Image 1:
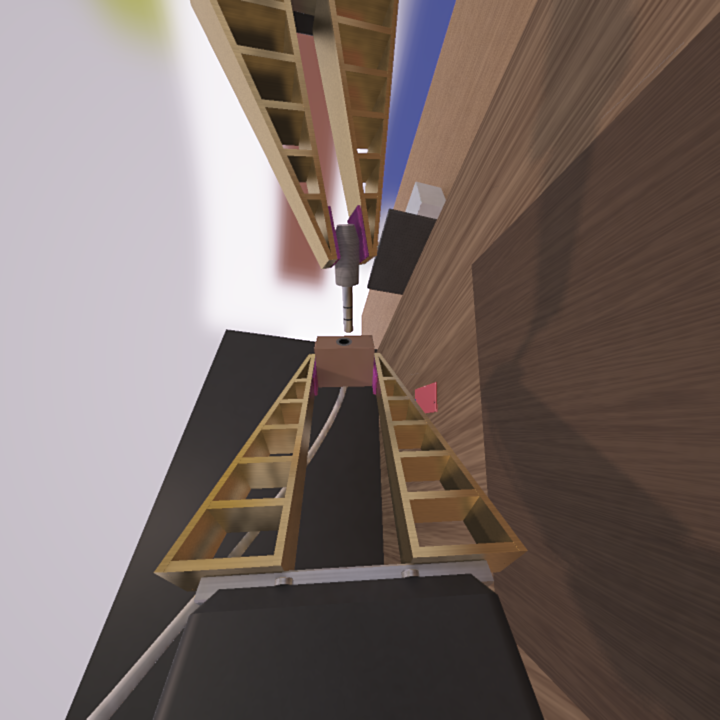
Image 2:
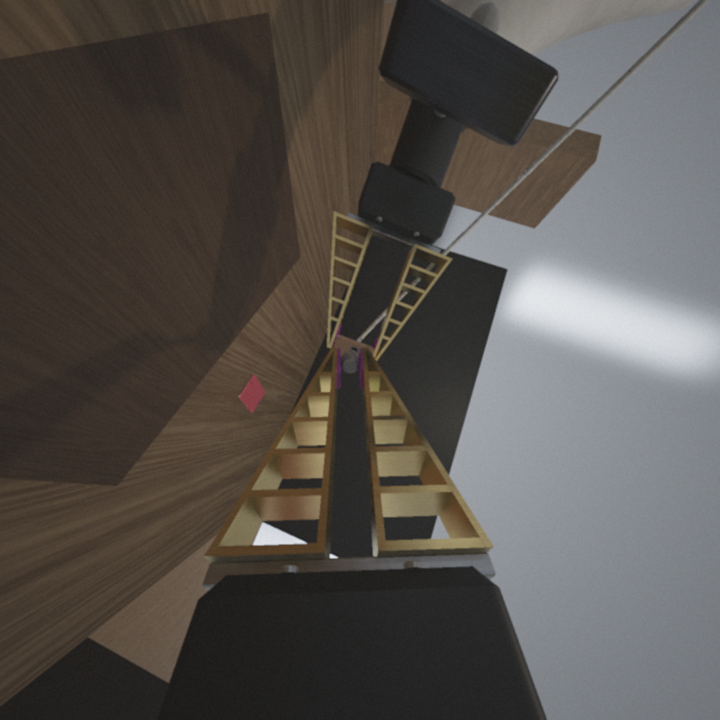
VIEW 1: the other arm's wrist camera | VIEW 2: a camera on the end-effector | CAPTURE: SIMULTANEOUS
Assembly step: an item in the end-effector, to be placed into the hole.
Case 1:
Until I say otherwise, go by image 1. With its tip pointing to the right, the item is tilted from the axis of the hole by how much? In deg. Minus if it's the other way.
1.0

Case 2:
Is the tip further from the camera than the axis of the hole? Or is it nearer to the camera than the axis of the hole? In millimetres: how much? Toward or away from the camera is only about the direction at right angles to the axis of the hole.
1.0 mm further
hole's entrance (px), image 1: (344, 341)
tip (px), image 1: (348, 331)
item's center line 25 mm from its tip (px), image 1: (347, 292)
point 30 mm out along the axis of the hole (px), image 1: (343, 295)
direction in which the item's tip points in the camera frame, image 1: [0.00, 0.82, 0.57]
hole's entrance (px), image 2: (353, 351)
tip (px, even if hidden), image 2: (349, 351)
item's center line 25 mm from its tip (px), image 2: (349, 356)
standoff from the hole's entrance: 6.4 mm
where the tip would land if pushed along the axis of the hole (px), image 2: (350, 351)
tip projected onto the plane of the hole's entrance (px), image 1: (348, 340)
